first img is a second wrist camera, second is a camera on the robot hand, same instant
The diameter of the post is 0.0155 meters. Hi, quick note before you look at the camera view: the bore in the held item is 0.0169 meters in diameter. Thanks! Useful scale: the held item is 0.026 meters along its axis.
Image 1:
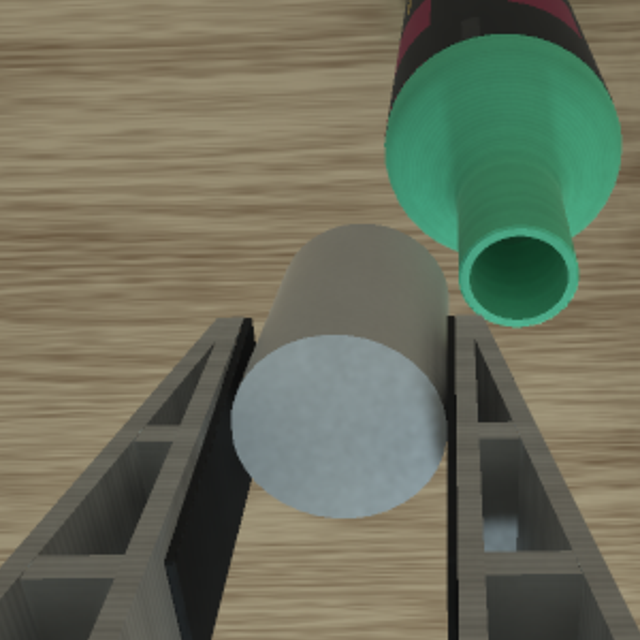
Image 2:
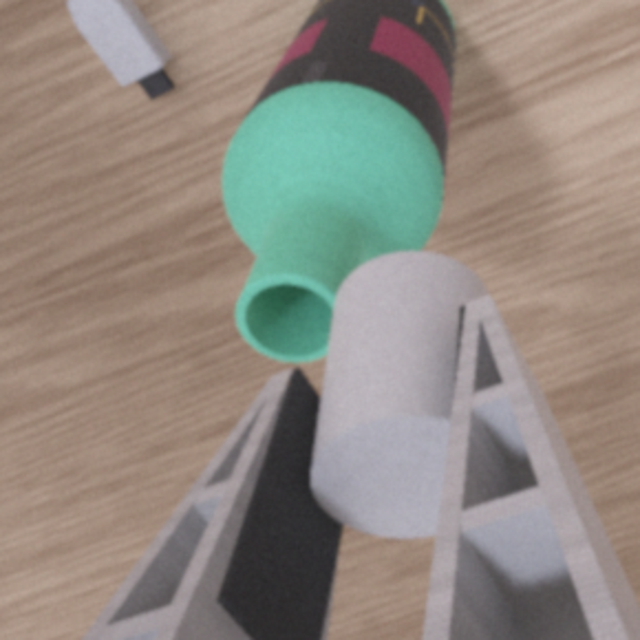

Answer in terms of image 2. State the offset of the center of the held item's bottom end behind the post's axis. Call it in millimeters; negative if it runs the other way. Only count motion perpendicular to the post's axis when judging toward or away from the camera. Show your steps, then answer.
Image 2: leading end at [413, 310], post at [290, 321]
Image 1: leading end at [365, 299], post at [518, 278]
Let g be the gap along the axis, d the offset away from image 2's camera, and s the offset to the right in image 2
s ≈ 15.7 mm
In image 2 it looks -5.5 mm out along the axis: 0.64 g + 0.77 d - 0.08 s = -5.5
In image 1 it looks 0.3 mm out along the axis: 0.55 g - 0.57 d - 0.6 s = 0.3
Solving: g = 6.4 mm, d = -10.9 mm
So: -10.9
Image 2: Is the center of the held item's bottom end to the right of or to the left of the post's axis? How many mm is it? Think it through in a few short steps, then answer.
Leading end at [413, 310], post at [290, 321]
Gap along the axis ≈ 6.3 mm
Pushed straight on, it lands at [417, 282]
Its miss has a component of 114.5 px to the right
Scale that way ≈ 7.31 px/mm
Offset = 114.5 / 7.31 = 15.7 mm
So: 15.7 mm right
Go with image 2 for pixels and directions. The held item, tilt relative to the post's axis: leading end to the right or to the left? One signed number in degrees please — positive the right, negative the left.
-4
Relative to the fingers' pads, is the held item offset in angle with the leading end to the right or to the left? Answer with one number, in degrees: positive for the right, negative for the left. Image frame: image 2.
0
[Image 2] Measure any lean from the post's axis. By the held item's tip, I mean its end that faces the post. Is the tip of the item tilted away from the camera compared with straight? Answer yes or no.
no
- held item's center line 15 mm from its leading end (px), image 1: [351, 367]
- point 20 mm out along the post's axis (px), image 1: [532, 382]
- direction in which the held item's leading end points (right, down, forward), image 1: [0.01, -0.32, 0.95]
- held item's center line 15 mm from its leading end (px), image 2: [411, 401]
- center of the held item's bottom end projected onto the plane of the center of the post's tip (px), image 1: [369, 270]
